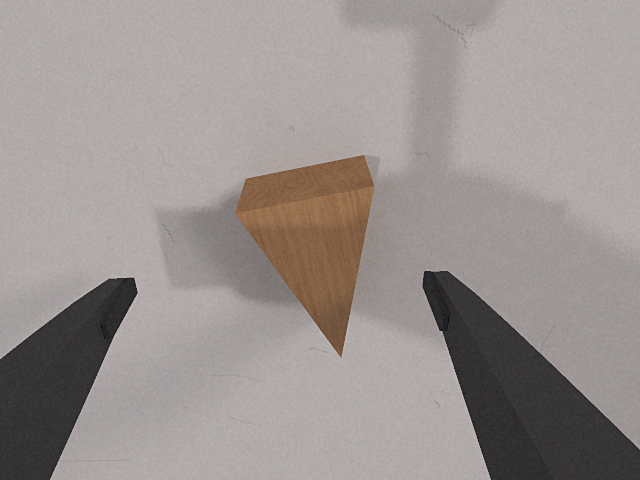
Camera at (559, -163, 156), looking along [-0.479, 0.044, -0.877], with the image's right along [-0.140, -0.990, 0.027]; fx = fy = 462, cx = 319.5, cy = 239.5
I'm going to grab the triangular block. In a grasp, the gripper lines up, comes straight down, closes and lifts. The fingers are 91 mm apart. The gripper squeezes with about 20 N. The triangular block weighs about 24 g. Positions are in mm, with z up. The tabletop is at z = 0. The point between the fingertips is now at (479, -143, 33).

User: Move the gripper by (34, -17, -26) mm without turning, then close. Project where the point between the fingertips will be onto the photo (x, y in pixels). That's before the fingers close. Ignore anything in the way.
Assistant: (317, 146)

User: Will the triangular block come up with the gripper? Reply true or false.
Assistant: false

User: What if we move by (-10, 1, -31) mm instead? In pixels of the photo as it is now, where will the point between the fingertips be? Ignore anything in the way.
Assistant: (287, 258)

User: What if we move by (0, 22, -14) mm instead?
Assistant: (221, 266)

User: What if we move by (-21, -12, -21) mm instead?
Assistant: (324, 291)

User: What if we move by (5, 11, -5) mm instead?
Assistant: (243, 264)
